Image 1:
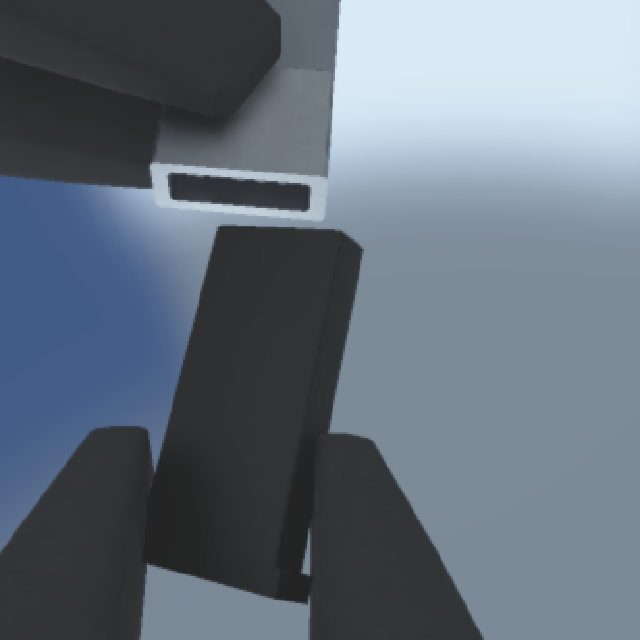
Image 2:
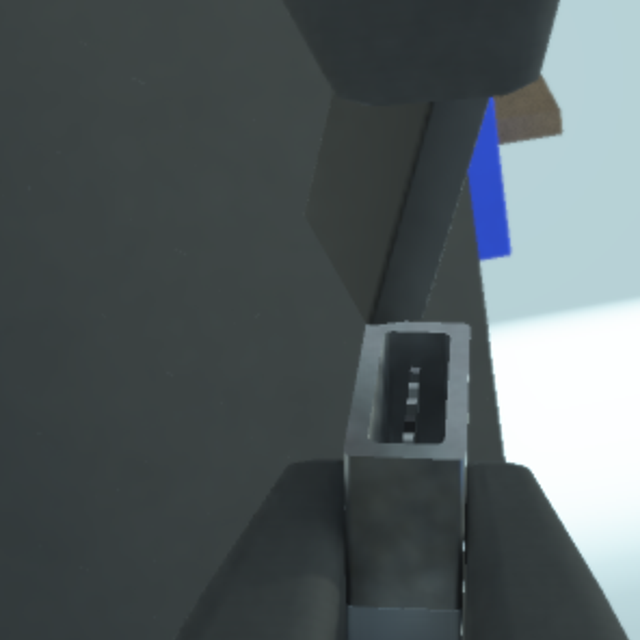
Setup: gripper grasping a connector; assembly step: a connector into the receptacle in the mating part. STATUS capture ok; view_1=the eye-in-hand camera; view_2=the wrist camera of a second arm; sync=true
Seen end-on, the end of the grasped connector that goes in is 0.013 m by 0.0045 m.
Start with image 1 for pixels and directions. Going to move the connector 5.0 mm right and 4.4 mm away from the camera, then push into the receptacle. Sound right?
Not yet. That move goes the wrong way. Swing the connector's rear end 7 degrees right and 14 degrees toward the camera, pivoting on its tip. Turn it 29 degrees clockwise, as seen from its rear end. Shift the connector 5.0 mm left and 4.4 mm away from the camera. Then slide it straight in.
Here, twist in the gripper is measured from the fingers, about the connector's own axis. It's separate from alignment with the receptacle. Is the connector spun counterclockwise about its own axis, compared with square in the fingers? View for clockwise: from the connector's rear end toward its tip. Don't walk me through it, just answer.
yes
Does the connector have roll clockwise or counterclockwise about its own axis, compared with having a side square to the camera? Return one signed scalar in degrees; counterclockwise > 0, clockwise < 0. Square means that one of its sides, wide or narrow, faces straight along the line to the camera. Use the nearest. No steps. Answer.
34
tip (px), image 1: (289, 234)
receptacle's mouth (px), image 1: (239, 192)
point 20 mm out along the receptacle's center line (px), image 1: (211, 398)
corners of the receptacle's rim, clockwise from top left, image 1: (166, 172), (311, 184), (309, 212), (169, 200)
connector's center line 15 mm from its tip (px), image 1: (250, 408)
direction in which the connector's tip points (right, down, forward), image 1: [0.22, -0.89, 0.41]
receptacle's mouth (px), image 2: (411, 383)
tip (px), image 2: (360, 266)
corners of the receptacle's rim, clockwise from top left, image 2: (384, 330), (450, 333), (444, 445), (366, 442)
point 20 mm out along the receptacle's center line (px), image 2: (413, 120)
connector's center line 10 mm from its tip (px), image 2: (390, 152)
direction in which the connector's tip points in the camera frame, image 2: [-0.24, 0.86, 0.46]
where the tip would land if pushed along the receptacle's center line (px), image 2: (361, 341)
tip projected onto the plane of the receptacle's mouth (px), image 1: (295, 174)
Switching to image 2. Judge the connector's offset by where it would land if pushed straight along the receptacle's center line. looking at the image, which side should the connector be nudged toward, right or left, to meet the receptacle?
right
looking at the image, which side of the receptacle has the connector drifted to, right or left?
left
